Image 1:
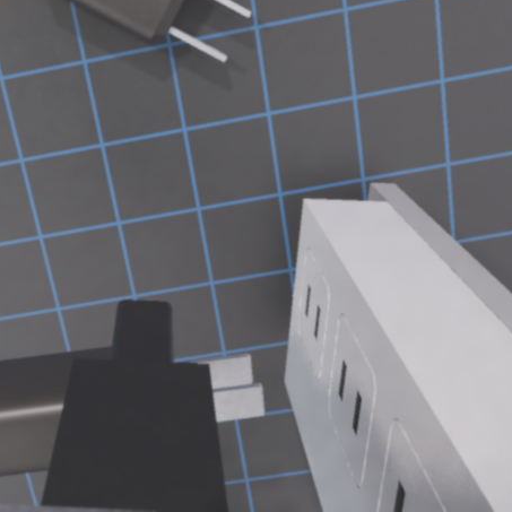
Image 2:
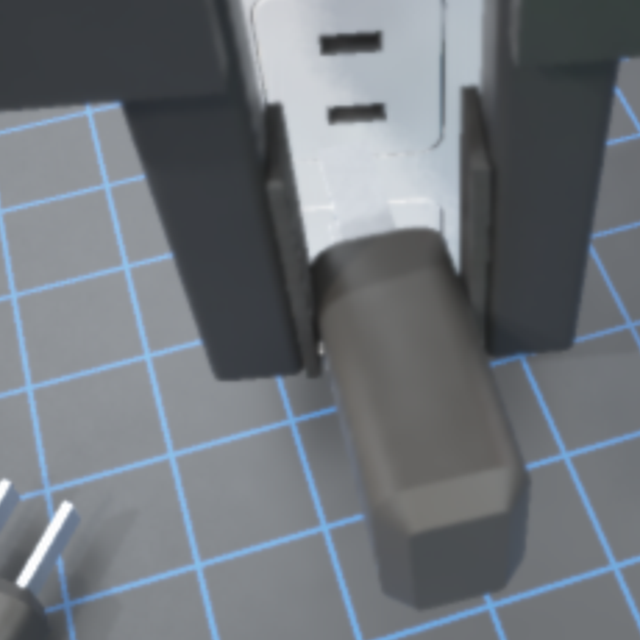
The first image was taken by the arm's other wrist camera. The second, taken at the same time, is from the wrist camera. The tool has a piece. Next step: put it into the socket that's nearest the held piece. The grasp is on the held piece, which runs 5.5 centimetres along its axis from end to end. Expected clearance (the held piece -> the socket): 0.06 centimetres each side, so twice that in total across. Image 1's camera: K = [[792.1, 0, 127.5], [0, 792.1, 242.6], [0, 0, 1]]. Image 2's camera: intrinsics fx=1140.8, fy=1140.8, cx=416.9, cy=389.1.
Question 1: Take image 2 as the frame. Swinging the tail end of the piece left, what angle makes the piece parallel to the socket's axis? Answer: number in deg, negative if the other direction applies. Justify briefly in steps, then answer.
Tip at (347, 184)
50 mm back along its center line: (447, 520)
If it were straight, that would be at (374, 546)
The difference has a component of 73.9 px right
At about 9.65 px/mm, that's 73.9 / 9.65 = 7.7 mm
Its tail end leans asin(7.7 / 50) = 9° that way, so its tip points left
Answer: 9
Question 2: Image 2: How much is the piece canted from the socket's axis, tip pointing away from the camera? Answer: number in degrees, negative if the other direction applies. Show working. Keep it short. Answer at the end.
If it were straight, the piece would be seen about 48° from end-on
It's seen about 45° from end-on
Its tail end leans 48 - 45 = 3° closer to the camera, so its tip points farther from the camera
Answer: 3
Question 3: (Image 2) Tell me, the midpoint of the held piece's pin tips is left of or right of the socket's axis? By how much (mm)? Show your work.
Tip at (347, 184), socket at (353, 80)
Gap along the axis ≈ 18.5 mm
Pushed straight in, it lands at (339, 81)
Its miss has a component of 14.8 px left
Scale that way ≈ 7.37 px/mm
Offset = 14.8 / 7.37 = 2.0 mm
Answer: 2.0 mm left
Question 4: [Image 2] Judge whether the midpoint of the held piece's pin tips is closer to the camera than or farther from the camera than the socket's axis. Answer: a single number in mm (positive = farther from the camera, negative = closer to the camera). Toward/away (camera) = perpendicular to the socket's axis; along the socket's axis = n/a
0.0
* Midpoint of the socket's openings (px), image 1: (349, 395)
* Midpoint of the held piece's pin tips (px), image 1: (257, 383)
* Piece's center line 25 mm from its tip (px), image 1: (132, 398)
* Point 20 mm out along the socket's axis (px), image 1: (248, 391)
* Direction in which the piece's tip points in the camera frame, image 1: [0.99, -0.13, -0.01]
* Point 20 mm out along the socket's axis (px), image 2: (363, 192)
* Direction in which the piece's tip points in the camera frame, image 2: [-0.24, -0.79, 0.56]
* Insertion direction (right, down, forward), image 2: [-0.09, -0.85, 0.52]
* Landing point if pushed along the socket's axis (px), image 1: (350, 387)
